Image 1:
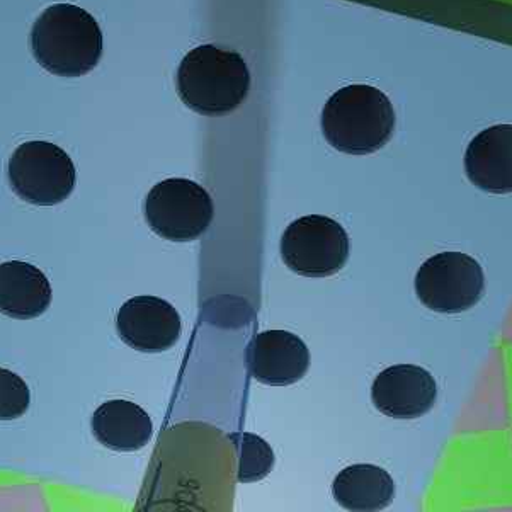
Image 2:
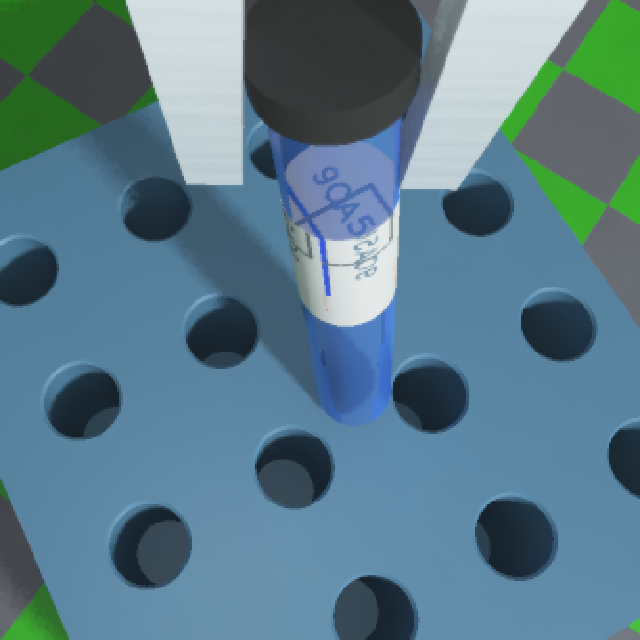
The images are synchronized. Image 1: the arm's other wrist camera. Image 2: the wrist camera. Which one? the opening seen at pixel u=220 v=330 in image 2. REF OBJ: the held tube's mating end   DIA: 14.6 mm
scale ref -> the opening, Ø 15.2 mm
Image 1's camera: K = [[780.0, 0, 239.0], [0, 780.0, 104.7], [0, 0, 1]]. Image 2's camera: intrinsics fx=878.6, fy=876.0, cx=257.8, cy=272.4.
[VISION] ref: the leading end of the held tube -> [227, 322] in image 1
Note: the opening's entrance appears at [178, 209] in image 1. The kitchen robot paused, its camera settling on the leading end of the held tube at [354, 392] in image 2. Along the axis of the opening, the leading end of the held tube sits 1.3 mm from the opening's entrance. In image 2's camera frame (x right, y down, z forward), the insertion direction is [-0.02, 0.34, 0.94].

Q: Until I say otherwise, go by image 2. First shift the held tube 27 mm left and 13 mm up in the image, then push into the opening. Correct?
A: No. Swing the held tube's back end 7.7° right and 6.6° down in the image, pivoting on its tip. Then make that move, and push it straight in.
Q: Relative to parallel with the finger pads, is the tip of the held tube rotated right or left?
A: Right
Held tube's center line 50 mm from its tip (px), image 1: [197, 452]
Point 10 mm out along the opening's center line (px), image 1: [171, 231]
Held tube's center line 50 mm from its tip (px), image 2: [346, 287]
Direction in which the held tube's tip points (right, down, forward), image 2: [0.12, 0.44, 0.89]
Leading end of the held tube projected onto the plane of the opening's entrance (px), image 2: [353, 393]
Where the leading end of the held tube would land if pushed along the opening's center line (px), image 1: [228, 319]
